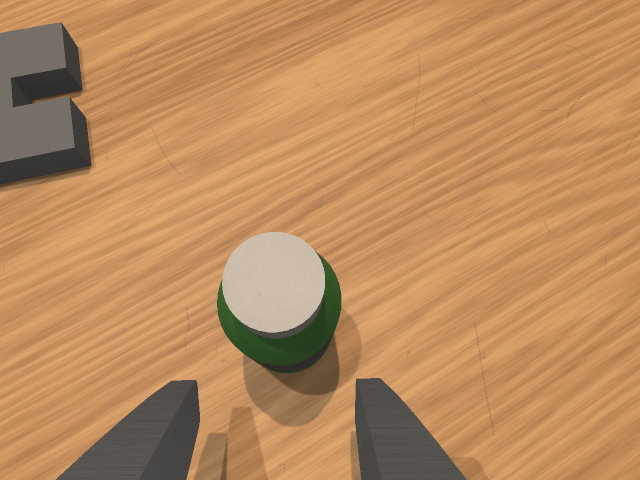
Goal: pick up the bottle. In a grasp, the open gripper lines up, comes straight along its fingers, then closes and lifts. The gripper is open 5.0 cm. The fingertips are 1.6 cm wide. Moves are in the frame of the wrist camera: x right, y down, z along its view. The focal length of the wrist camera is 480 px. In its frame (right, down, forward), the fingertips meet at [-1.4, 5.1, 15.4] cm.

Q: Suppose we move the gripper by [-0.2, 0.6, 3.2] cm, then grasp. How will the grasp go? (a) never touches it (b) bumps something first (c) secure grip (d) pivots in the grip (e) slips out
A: a

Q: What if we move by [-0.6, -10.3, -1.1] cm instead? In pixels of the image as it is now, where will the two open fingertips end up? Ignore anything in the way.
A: [169, 63] and [338, 64]

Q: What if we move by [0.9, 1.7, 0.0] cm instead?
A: [226, 451] and [383, 449]

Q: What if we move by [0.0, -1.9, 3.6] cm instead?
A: [221, 322] and [348, 321]

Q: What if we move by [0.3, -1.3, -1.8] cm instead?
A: [195, 376] and [371, 374]

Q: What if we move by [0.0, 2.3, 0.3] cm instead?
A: [201, 466] and [354, 464]

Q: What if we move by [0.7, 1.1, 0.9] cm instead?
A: [225, 423] and [373, 421]

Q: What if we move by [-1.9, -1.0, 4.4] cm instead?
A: [179, 338] and [300, 337]

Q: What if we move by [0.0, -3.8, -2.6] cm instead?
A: [173, 290] and [362, 289]
